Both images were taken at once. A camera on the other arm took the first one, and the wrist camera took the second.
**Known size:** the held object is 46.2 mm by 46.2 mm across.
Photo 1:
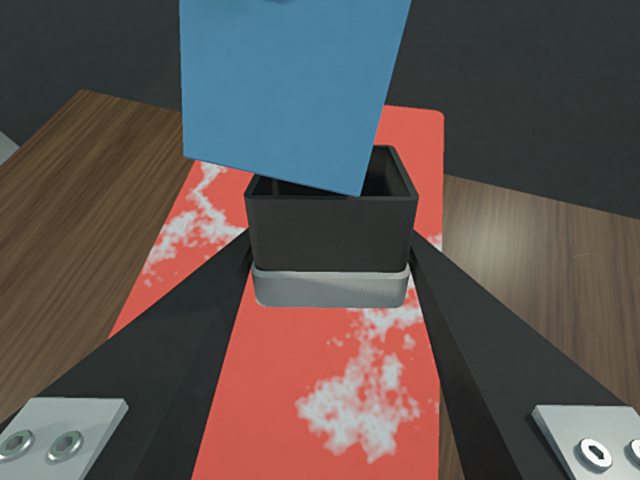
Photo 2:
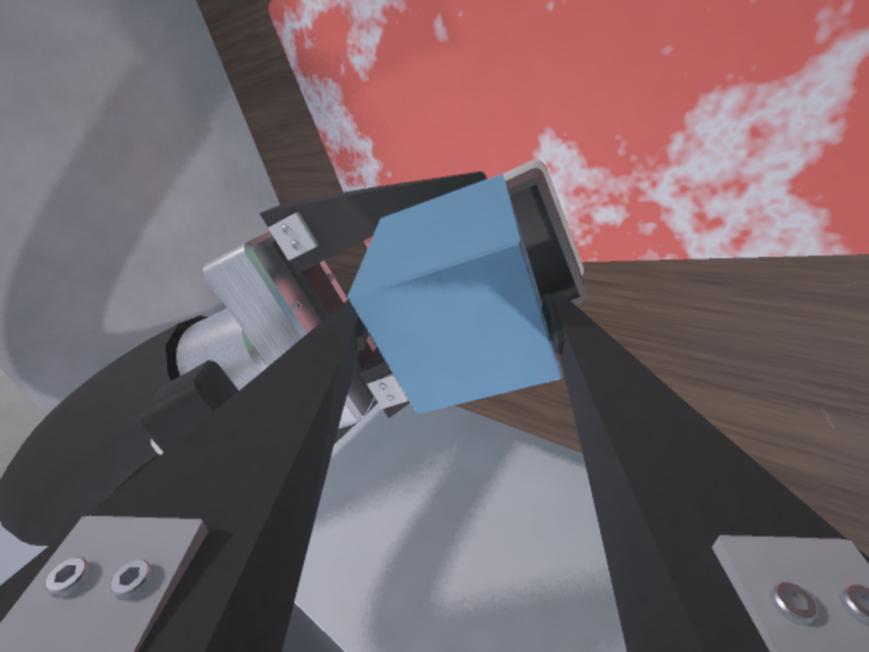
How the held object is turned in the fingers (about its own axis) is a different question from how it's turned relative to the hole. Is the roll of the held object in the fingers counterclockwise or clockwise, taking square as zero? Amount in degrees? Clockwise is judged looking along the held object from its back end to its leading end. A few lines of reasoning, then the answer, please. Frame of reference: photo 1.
Across its leading end, its midline runs from [222, 140] to [358, 171]
Square in the fingers, that would run from [236, 136] to [353, 178]
So it's rolled about 21° counterclockwise
=> 21 degrees counterclockwise

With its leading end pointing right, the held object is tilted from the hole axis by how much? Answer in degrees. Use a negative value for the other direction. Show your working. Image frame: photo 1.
Leading end at [290, 156]
30 mm back along its center line: [305, 49]
If it were straight, that would be at [283, 47]
The difference has a component of 21.4 px right
At about 3.7 px/mm, that's 21.4 / 3.7 = 5.8 mm
Its back end leans asin(5.8 / 30) = 11° that way, so its leading end points left
=> -11

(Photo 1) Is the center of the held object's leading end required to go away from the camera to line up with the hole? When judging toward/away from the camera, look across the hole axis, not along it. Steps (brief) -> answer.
Photo 1: leading end at [290, 156], hole at [331, 166]
Photo 2: leading end at [461, 252], hole at [501, 266]
Let g be the gap along the axis, d the offset away from photo 1's camera, and s the offset to the right in photo 1
s ≈ -13.7 mm
In photo 1 it looks 3.1 mm out along the axis: 0.93 g + 0.36 d + 0.02 s = 3.1
In photo 2 it looks -15.8 mm across the axis (right is positive): 0.79 d + 0.62 s = -15.8
Solving: g = 7.2 mm, d = -9.2 mm
=> yes

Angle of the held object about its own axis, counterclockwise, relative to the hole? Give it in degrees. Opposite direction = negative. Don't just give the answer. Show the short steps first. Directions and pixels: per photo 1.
Across its leading end, its midline runs from [222, 140] to [358, 171]
Matched to the hole, that would run from [219, 142] to [358, 169]
So it's rolled about 6° clockwise
=> -6

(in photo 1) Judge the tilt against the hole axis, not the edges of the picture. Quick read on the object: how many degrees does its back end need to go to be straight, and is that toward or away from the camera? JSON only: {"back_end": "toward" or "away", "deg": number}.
{"back_end": "toward", "deg": 4}

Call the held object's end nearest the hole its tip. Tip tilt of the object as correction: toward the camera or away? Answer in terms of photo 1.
As correction, the tip should be tilted 4° away from the camera.

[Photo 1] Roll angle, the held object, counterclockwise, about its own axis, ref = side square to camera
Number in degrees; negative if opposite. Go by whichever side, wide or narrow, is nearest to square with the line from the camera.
-10
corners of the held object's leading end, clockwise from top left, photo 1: [187, 158], [246, 128], [360, 154], [356, 196]
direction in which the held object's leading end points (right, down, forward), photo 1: [-0.19, 0.85, 0.49]
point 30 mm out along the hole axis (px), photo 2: [495, 295]
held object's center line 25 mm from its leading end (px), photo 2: [461, 285]
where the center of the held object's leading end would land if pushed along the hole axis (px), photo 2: [464, 246]
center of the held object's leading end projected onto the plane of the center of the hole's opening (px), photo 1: [291, 177]

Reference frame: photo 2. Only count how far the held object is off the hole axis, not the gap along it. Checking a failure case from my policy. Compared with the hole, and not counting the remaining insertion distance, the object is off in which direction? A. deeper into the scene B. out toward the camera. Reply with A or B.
B

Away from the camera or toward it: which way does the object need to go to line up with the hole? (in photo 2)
away
